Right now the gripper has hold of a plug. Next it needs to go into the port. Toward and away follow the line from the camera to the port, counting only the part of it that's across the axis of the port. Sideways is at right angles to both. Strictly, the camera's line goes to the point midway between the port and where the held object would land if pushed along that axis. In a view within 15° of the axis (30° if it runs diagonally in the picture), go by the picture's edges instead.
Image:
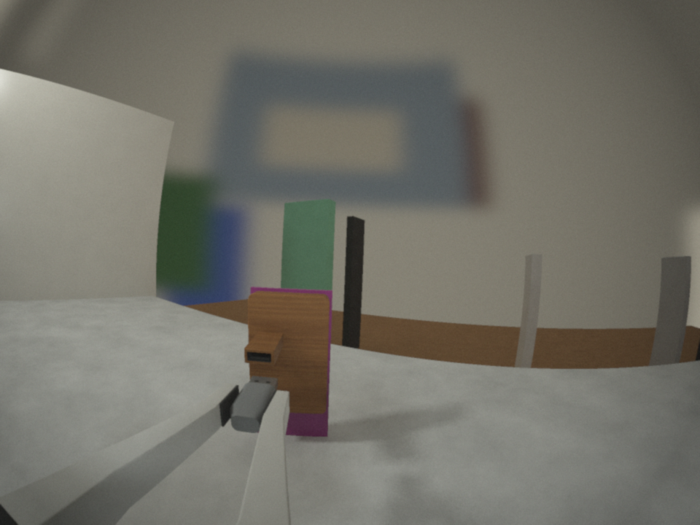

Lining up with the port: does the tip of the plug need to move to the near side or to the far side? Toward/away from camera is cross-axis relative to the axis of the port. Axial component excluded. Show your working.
Tip at [265, 381], port at [258, 357]
Gap along the axis ≈ 12.0 mm
Pushed straight in, it lands at [269, 371]
Its miss has a component of 7.5 px to the far side
Scale that way ≈ 1.77 px/mm
Offset = 7.5 / 1.77 = 4.2 mm
Answer: Near side
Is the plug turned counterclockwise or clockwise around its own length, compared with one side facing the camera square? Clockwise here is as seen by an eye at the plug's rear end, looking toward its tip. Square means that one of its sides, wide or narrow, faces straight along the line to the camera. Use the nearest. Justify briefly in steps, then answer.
Across its tip, its midline runs from [252, 379] to [277, 382]
Square to the camera, that would run from [253, 375] to [276, 386]
So it's rolled about 23° counterclockwise
Answer: Counterclockwise
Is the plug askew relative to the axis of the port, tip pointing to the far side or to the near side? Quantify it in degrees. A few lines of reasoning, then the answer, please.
If it were straight, the plug would be seen about 27° from end-on
It's seen about 27° from end-on
Its rear end leans 27 - 27 = 0°
Answer: 0 degrees
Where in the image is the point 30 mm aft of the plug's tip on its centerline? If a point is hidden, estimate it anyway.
[250, 413]
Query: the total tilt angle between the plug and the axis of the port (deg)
0 degrees
